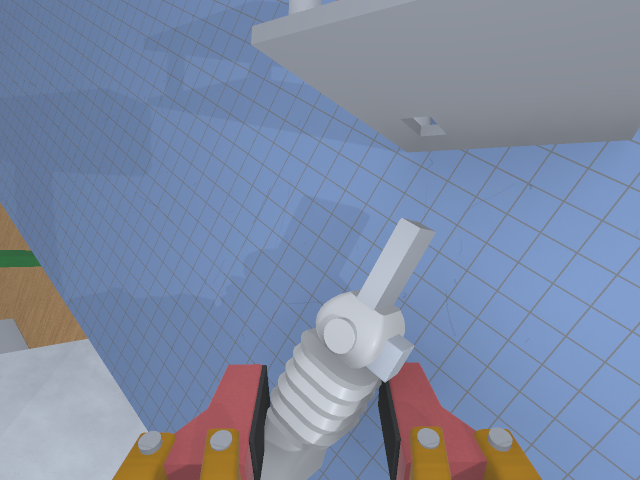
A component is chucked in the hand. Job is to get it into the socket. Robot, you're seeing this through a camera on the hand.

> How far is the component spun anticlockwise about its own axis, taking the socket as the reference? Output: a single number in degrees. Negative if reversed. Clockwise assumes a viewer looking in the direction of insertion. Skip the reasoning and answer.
0
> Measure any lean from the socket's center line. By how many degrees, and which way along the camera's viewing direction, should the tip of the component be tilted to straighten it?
8° away from the camera
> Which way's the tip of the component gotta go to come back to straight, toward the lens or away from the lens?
Away
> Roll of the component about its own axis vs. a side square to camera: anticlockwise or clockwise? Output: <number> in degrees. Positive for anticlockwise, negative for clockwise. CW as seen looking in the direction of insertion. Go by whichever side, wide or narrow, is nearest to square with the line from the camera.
17
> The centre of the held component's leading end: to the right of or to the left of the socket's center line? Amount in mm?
right, 1 mm
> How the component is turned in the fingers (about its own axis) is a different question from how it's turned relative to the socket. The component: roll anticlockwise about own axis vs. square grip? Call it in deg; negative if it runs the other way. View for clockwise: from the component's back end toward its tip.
36
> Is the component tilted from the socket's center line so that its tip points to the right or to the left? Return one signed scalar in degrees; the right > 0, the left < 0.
25
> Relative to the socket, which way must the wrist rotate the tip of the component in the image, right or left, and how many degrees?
Left, 25 degrees
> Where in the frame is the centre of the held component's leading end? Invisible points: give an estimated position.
(419, 225)
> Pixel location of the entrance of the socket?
(424, 127)
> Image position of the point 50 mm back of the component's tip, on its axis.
(327, 386)
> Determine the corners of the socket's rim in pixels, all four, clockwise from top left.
(400, 119), (429, 116), (446, 134), (420, 136)
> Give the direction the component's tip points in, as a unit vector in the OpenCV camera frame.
[0.44, -0.87, -0.23]
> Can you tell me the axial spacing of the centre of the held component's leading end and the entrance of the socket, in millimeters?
23 mm
